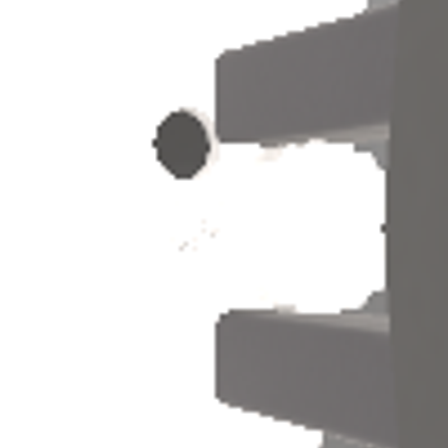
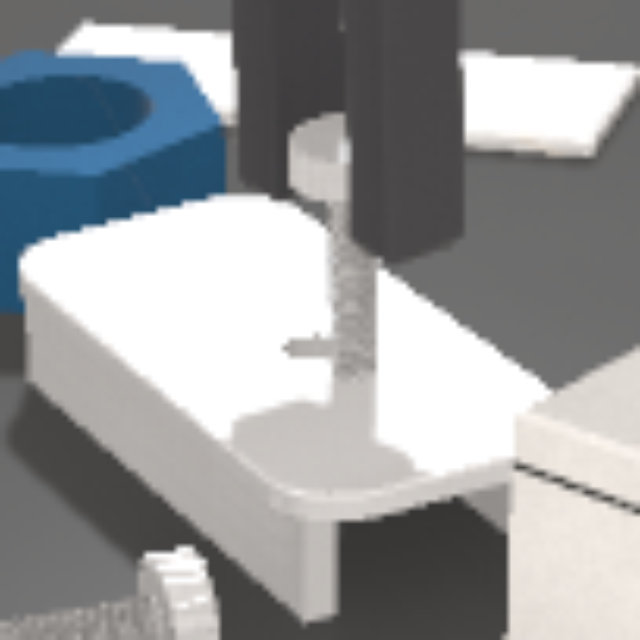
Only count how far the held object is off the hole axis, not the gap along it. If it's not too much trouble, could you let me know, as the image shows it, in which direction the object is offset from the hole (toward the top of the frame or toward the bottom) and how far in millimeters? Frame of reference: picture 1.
Toward the bottom of the frame, 6.4 mm

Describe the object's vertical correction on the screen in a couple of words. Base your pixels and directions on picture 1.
Move it up

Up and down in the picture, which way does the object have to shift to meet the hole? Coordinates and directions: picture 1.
Up
